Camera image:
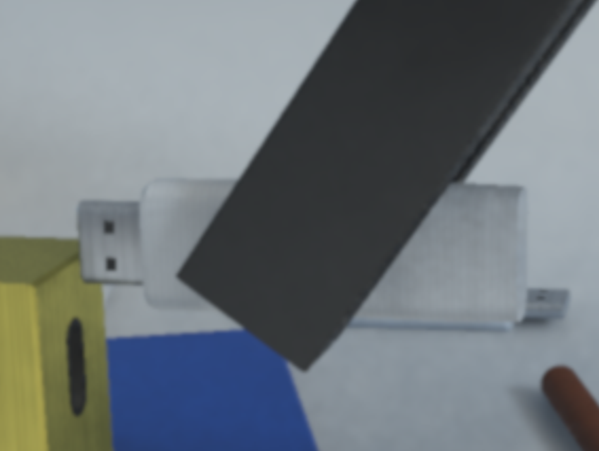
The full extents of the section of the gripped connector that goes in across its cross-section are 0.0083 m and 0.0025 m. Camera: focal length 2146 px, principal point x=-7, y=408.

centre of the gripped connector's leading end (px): x=82, y=241
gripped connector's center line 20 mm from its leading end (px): x=282, y=247
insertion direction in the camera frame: [-0.91, -0.06, 0.42]
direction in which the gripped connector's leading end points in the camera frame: [-0.92, -0.06, 0.38]
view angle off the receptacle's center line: 68°
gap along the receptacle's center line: 2 mm
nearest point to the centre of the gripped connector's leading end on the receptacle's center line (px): x=91, y=368
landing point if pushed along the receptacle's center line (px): x=67, y=241
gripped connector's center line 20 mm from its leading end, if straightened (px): x=279, y=248
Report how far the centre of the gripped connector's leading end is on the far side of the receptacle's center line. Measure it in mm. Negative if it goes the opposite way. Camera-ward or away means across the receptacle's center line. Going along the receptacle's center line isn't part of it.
-4
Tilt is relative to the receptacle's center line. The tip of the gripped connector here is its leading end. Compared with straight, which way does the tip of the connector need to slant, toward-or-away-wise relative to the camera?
Away from the camera
